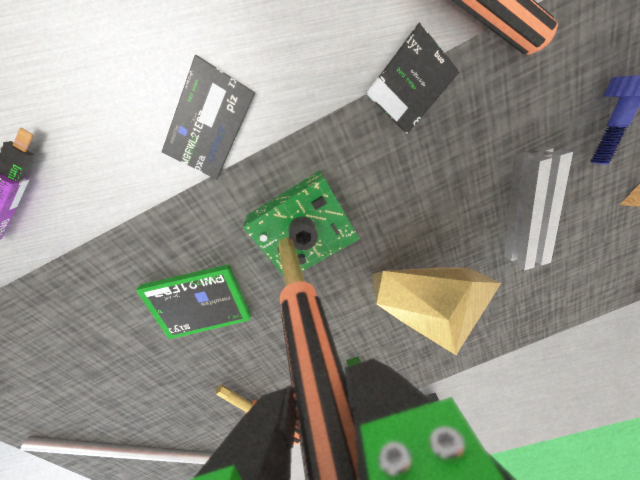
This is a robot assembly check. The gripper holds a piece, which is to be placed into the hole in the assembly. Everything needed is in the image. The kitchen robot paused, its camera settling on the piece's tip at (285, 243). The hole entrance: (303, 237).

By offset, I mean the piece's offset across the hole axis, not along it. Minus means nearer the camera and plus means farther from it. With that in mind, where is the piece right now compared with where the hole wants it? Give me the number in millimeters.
+2 mm
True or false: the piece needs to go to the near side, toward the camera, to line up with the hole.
True
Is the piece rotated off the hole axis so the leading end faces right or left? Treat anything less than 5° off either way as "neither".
Left
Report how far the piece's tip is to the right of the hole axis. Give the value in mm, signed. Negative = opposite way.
-10
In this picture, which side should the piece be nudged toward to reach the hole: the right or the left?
It should be nudged toward the right.
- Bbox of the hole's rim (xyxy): [296, 230, 310, 244]
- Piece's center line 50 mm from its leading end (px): (301, 309)
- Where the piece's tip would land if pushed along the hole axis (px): (285, 242)
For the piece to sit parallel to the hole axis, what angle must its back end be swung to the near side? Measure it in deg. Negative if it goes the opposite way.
5
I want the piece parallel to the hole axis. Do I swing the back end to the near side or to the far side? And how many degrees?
Near side, 5°
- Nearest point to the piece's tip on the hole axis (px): (303, 238)
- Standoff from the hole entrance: 1 mm
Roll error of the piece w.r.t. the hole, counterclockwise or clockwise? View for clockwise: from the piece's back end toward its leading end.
Clockwise
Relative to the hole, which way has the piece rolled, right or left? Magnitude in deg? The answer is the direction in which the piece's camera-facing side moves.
Right, 10°
